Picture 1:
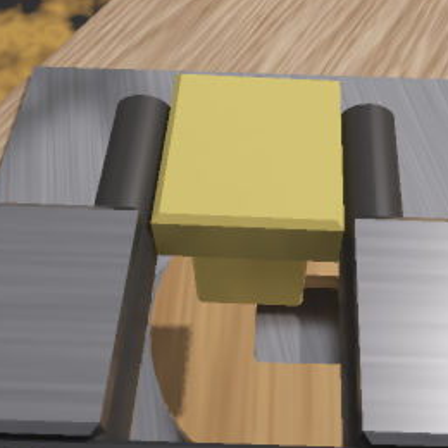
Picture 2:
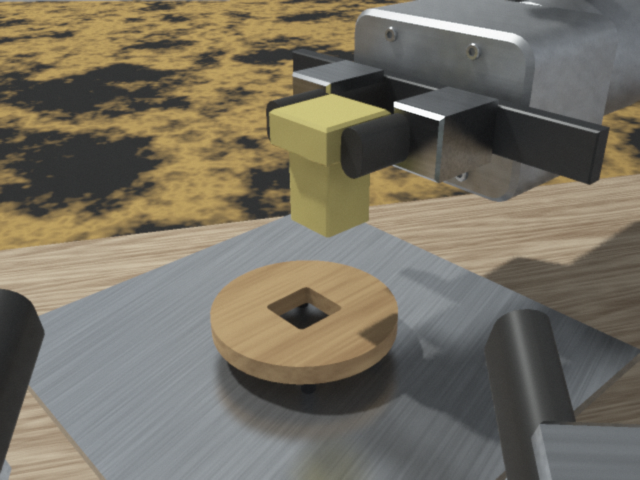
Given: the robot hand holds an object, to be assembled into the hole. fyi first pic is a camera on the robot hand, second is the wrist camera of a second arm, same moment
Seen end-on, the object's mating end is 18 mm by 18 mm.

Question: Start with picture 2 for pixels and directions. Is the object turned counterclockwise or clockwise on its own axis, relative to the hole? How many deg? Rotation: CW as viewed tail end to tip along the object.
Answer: Clockwise, 1°
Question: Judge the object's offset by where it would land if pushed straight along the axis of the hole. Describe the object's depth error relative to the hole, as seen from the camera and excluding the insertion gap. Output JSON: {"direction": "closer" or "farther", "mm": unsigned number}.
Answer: {"direction": "closer", "mm": 5.3}
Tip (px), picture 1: (252, 254)
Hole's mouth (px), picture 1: (299, 317)
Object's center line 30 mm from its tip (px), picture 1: (253, 164)
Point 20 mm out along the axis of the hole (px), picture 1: (303, 278)
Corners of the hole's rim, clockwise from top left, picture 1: (257, 273), (342, 275), (345, 364), (253, 362)
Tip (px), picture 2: (329, 219)
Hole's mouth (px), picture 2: (304, 307)
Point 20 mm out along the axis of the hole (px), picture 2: (302, 257)
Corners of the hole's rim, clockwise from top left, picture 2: (264, 306), (306, 286), (343, 308), (301, 330)
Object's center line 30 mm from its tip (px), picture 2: (329, 128)
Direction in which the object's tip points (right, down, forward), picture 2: [0.02, 0.88, 0.47]
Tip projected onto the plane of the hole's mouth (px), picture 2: (330, 315)
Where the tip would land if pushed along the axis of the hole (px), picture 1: (253, 331)
